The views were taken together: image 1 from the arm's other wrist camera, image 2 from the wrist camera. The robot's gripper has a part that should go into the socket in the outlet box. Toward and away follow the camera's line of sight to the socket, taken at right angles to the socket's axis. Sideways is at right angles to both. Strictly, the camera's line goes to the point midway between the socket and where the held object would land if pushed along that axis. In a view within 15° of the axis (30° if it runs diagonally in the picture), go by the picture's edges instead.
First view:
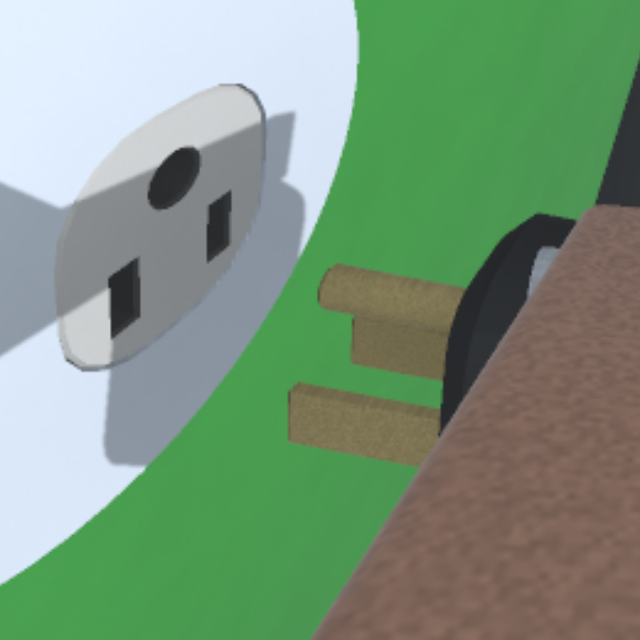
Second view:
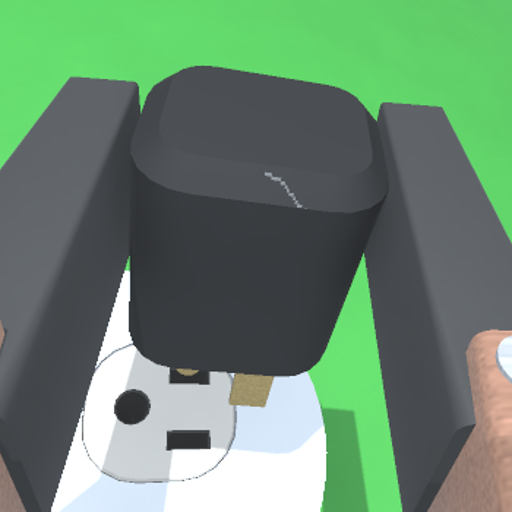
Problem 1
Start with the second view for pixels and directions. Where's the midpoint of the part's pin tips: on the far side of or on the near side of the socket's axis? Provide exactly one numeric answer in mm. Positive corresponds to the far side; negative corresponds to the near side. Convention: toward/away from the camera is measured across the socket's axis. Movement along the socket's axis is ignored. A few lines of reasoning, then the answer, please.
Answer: The second view: tip at [220, 367], socket at [163, 406]
The first view: tip at [325, 332], socket at [175, 222]
Let g be the gap along the axis, d the offset away from the second view's camera, and s the offset to the right in the second view
s ≈ 6.9 mm
In the second view it looks 9.2 mm out along the axis: 0.39 g + 0.92 d - 0.06 s = 9.2
In the first view it looks 18.1 mm out along the axis: 0.86 g + 0.46 d + 0.21 s = 18.1
Solving: g = 17.8 mm, d = 2.9 mm
Final answer: +2.9
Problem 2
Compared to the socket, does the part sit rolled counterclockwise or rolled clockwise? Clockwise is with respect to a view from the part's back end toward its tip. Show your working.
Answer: Across its tip, its midline runs from [175, 363] to [265, 371]
Matched to the socket, that would run from [174, 368] to [265, 365]
So it's rolled about 8° clockwise
Final answer: clockwise
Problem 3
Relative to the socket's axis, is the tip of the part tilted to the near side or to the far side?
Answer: near side
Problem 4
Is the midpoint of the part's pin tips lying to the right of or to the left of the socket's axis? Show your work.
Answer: Tip at [220, 367], socket at [163, 406]
Gap along the axis ≈ 17.7 mm
Pushed straight in, it lands at [201, 406]
Its miss has a component of 34.3 px right
Scale that way ≈ 5.0 px/mm
Offset = 34.3 / 5.0 = 6.9 mm
Final answer: right
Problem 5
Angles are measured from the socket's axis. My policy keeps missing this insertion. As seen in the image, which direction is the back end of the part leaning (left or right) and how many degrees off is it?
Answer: Left, 8 degrees
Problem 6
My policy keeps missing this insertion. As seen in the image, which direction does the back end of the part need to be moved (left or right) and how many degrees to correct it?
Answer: Right, 8 degrees
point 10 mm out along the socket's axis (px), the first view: [262, 255]
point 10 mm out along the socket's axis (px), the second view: [171, 385]
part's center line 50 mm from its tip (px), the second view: [261, 158]
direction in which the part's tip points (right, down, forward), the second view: [-0.20, 0.76, 0.62]
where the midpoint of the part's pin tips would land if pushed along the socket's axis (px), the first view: [175, 276]
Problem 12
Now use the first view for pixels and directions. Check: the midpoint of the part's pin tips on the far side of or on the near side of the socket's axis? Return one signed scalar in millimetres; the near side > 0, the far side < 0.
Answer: -5.7
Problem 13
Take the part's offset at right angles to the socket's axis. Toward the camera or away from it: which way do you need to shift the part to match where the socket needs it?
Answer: Toward
